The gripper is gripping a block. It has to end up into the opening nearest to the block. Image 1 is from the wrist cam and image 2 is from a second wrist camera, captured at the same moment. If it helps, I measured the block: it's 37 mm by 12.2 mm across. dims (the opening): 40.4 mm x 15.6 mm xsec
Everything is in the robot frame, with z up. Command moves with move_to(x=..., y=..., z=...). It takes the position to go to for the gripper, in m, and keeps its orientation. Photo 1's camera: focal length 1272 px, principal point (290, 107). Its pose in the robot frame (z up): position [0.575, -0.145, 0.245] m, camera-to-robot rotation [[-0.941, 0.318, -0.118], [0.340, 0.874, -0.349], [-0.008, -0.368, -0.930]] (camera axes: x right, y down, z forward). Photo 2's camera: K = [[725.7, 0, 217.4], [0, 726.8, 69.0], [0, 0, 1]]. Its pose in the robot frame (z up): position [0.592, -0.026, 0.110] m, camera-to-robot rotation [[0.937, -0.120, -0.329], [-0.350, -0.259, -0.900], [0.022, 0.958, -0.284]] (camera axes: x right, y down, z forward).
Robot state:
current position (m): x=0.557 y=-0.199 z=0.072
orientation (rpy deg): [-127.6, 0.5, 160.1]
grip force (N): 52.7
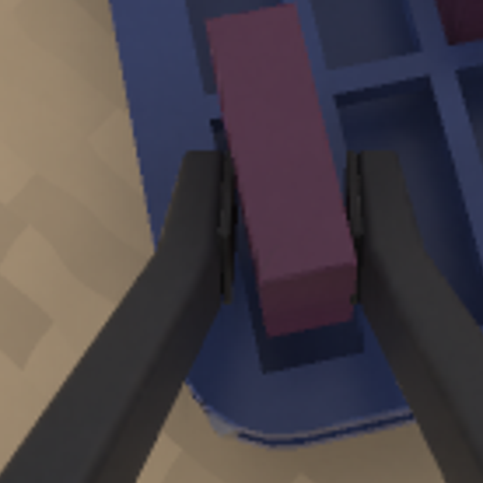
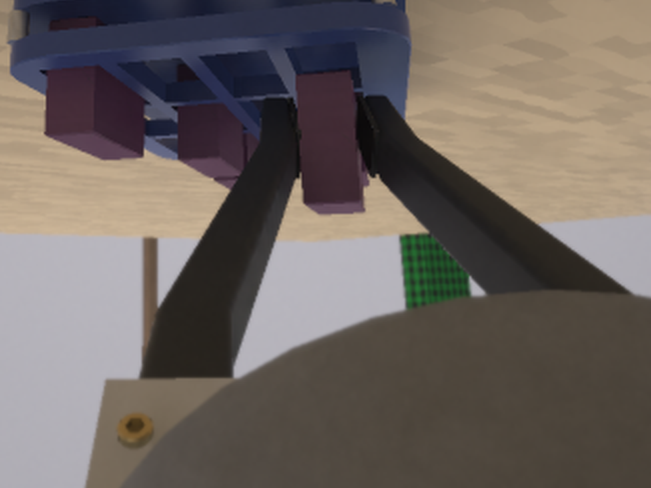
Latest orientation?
[-127.6, 0.5, 160.1]
